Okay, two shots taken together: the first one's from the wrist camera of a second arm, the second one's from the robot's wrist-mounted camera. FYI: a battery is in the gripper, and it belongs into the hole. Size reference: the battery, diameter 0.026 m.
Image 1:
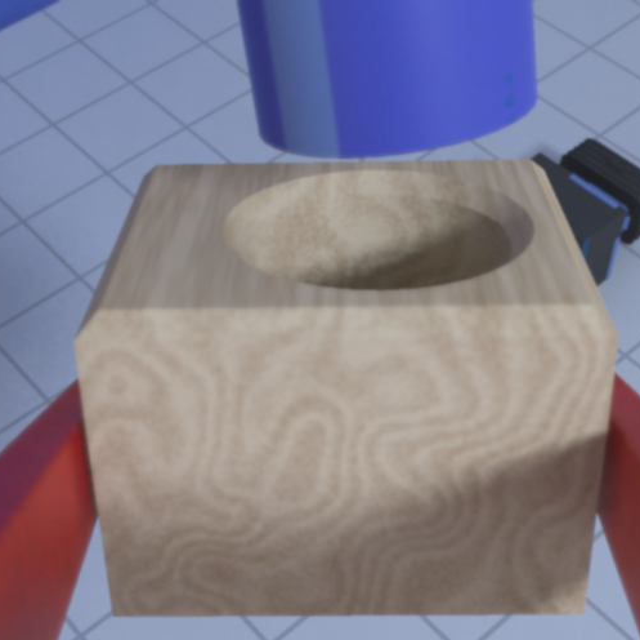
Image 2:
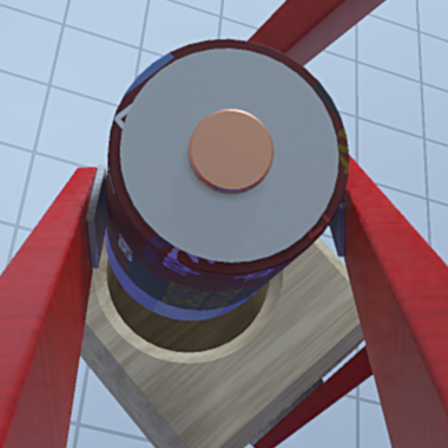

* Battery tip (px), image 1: (396, 115)
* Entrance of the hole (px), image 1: (377, 223)
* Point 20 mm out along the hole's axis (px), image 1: (378, 17)
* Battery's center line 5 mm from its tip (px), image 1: (390, 61)
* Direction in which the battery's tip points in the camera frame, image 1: [0.14, 0.88, 0.46]
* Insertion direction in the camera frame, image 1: [0.02, 0.87, 0.49]
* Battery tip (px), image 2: (190, 235)
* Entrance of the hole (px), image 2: (188, 268)
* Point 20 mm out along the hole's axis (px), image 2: (192, 232)
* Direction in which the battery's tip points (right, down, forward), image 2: [-0.09, 0.23, 0.97]
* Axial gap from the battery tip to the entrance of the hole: 0.0113 m
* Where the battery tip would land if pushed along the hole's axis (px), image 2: (188, 255)
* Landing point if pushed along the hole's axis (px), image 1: (395, 228)
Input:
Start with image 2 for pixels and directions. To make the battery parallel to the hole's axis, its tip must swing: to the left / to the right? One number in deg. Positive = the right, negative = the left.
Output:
4
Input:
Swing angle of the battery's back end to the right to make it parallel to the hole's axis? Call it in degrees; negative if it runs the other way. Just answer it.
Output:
-4
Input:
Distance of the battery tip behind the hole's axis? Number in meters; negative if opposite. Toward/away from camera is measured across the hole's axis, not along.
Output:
0.0021
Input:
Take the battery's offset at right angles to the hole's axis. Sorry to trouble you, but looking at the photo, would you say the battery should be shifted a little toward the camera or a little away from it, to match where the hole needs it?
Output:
toward
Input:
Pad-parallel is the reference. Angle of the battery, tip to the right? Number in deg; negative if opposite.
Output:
-7
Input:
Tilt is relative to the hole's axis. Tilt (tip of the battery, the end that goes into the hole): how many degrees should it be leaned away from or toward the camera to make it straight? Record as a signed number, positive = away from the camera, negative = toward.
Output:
-6°
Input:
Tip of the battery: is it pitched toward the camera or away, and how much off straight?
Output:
Away, 6°
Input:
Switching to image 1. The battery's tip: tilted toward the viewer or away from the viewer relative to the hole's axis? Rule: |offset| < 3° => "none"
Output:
none
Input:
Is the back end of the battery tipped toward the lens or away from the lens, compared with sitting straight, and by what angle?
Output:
Away from the lens, 2°
